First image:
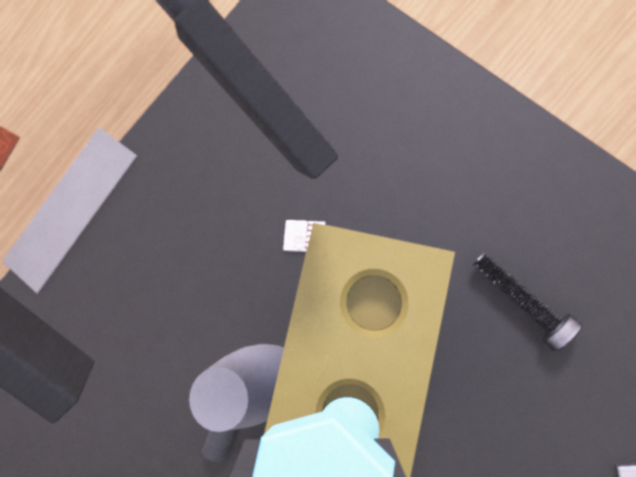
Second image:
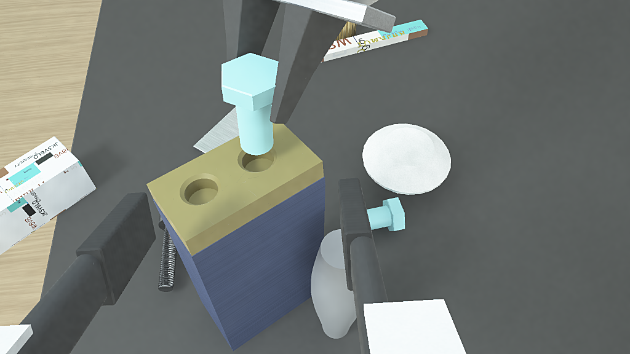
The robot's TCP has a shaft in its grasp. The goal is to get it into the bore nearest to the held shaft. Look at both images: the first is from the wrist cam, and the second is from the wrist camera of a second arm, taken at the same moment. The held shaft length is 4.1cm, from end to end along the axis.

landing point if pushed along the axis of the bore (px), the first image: (350, 420)
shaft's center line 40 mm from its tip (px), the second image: (251, 74)
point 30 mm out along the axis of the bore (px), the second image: (246, 108)
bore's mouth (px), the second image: (257, 157)
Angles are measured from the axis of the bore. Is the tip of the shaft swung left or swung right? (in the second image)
It's swung left.
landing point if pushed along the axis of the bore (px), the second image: (259, 155)
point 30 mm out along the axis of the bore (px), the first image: (343, 447)
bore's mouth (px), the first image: (350, 414)
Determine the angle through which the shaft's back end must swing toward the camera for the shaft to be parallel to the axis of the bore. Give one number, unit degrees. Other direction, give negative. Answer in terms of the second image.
-3
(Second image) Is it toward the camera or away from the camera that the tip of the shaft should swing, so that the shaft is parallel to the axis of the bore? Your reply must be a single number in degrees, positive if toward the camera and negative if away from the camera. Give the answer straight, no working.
3
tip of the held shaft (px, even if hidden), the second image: (257, 143)
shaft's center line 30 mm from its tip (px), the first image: (327, 473)
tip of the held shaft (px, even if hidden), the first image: (349, 427)
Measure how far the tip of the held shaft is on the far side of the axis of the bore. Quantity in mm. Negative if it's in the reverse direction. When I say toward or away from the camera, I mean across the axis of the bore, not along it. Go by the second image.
1.0
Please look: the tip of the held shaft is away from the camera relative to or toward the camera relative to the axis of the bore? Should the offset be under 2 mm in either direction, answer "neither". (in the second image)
neither
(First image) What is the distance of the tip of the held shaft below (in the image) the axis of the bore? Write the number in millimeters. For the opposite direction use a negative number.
1.5
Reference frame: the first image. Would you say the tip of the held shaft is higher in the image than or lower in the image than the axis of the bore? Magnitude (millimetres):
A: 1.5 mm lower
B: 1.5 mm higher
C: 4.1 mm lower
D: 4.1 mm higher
A
